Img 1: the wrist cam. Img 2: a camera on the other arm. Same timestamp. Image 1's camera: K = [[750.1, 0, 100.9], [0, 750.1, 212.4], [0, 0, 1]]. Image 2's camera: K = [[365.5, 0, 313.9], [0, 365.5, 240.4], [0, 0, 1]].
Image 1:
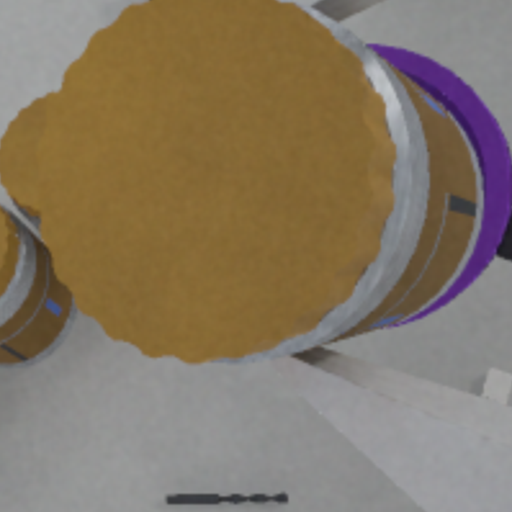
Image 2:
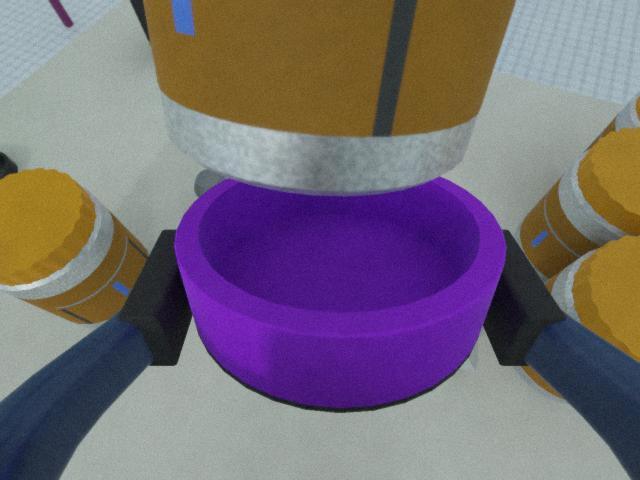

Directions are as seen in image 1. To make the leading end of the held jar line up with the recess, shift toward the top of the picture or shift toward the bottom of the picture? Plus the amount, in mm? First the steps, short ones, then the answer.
Leading end at x=342, y=202, recess at x=348, y=187
Gap along the axis ≈ 20.9 mm
Pushed straight in, it lands at x=361, y=202
Its miss has a component of 14.7 px toward the bottom of the picture
Scale that way ≈ 3.6 px/mm
Offset = 14.7 / 3.6 = 4.1 mm
Answer: up, 4.1 mm
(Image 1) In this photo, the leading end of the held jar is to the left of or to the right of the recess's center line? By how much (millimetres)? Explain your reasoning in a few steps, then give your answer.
Leading end at x=342, y=202, recess at x=348, y=187
Gap along the axis ≈ 20.9 mm
Pushed straight in, it lands at x=361, y=202
Its miss has a component of 13.1 px to the right
Scale that way ≈ 3.7 px/mm
Offset = 13.1 / 3.7 = 3.5 mm
Answer: right, 3.5 mm
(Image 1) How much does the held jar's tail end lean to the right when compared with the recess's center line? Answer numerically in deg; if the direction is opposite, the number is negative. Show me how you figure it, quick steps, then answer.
Leading end at x=342, y=202
50 mm back along its center line: x=263, y=187
If it were straight, that would be at x=279, y=200
The difference has a component of 16.6 px to the left
At about 4.91 px/mm, that's 16.6 / 4.91 = 3.4 mm
Its tail end leans asin(3.4 / 50) = 4° that way, so its leading end points to the right
Answer: -4
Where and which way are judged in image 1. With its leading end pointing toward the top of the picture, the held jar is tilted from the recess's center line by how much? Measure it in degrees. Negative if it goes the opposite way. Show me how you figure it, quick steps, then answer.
Leading end at x=342, y=202
50 mm back along its center line: x=263, y=187
If it were straight, that would be at x=279, y=200
The difference has a component of 14.0 px toward the top of the picture
At about 5.06 px/mm, that's 14.0 / 5.06 = 2.8 mm
Its tail end leans asin(2.8 / 50) = 3° that way, so its leading end points toward the bottom of the picture
Answer: -3
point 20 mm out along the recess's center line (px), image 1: x=329, y=186
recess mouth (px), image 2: x=336, y=214
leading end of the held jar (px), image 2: x=317, y=130
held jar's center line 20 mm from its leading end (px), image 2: x=324, y=31
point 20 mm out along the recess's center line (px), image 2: x=338, y=137
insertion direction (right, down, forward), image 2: [0.01, 0.82, 0.57]
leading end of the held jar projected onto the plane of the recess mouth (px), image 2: x=318, y=209
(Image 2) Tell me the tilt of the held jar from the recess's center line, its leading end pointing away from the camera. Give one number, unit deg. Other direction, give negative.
2
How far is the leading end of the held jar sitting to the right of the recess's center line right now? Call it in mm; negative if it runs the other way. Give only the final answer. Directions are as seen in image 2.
-4.8
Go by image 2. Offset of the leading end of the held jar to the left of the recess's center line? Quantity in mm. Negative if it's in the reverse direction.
4.8
